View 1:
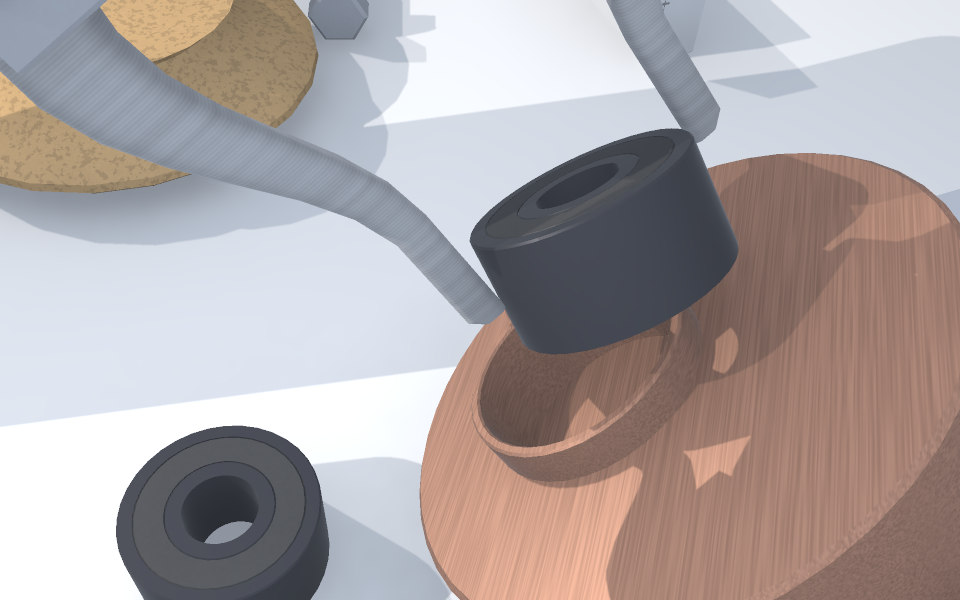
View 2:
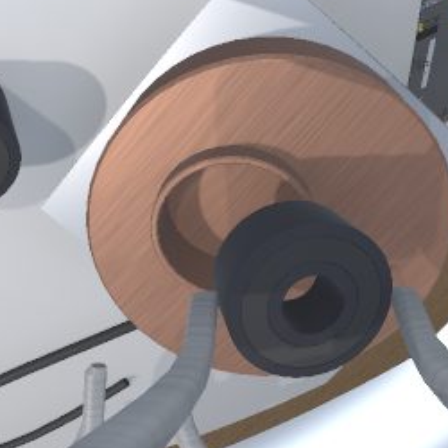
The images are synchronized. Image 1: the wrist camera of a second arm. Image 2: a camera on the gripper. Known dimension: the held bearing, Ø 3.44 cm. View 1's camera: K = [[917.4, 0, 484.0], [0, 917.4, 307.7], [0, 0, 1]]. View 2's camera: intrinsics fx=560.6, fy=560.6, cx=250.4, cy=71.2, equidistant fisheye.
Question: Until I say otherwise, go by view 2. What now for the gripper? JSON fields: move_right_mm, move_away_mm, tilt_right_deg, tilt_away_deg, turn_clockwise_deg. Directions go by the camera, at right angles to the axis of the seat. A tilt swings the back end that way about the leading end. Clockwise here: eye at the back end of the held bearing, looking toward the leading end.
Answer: {"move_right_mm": -12.2, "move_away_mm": -6.8, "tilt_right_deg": -13, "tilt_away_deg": 11, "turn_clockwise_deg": 0}
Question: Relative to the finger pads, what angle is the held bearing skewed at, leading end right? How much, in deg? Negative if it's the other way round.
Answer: -12.5
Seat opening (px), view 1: (569, 352)
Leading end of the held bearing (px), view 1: (625, 287)
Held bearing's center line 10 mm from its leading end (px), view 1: (597, 228)
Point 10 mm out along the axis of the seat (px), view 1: (534, 311)
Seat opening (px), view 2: (233, 234)
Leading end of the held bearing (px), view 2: (289, 273)
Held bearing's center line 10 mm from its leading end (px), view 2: (302, 291)
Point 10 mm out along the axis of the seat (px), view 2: (232, 257)
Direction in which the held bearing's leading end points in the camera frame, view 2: [-0.22, -0.04, 0.98]
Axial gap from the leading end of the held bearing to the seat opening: 6.9 mm
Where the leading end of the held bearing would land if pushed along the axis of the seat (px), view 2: (287, 257)
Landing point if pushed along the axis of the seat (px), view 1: (648, 317)
